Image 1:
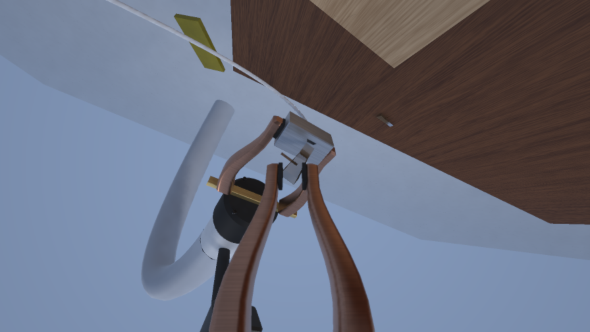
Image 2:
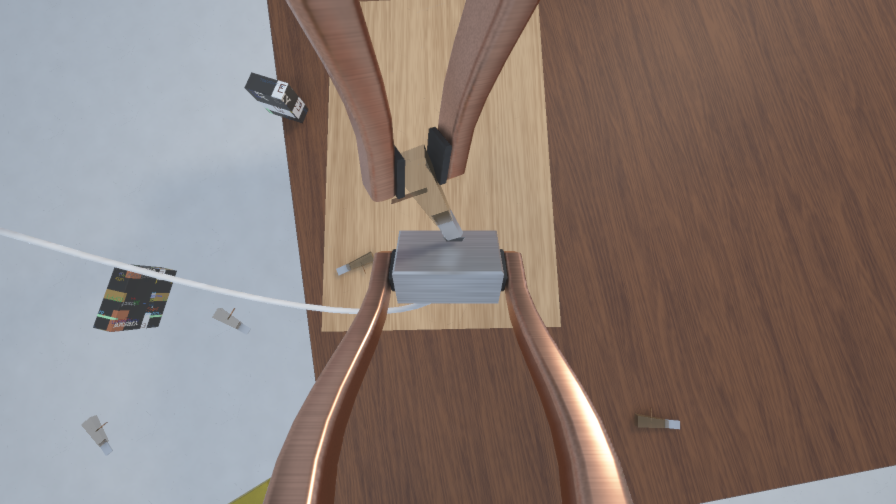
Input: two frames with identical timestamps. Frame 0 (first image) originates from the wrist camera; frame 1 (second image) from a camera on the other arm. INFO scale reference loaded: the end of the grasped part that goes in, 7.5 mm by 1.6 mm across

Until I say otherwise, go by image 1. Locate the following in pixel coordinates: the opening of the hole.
[311, 142]

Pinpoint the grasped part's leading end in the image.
[309, 146]

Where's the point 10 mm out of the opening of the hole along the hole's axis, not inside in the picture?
[312, 149]

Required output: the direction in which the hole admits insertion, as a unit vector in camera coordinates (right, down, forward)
[-0.01, -0.62, 0.78]

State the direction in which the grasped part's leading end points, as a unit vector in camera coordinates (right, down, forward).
[0.37, -0.53, 0.76]

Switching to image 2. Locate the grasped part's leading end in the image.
[454, 237]

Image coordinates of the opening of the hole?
[454, 239]

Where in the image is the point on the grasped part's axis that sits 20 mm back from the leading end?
[434, 202]

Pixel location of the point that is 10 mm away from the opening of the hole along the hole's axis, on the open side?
[454, 219]

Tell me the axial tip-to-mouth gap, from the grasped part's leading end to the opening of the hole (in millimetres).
2.8

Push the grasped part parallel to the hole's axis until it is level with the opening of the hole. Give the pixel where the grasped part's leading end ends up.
[454, 242]

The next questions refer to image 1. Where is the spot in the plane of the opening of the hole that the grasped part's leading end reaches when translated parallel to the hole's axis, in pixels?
[309, 144]

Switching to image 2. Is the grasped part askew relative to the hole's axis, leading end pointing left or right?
right

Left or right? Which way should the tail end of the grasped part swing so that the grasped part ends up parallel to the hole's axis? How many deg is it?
20° right

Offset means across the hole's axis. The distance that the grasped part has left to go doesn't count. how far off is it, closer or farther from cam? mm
closer, 1.9 mm

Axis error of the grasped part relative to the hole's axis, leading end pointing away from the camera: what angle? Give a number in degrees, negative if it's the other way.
10

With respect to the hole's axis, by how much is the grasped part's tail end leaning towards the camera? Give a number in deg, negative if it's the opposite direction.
10

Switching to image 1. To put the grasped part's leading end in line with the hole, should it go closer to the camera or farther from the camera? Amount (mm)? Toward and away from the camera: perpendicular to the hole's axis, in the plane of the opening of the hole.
1.5 mm closer

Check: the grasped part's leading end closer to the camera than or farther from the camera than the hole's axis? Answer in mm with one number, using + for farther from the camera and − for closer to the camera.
1.5
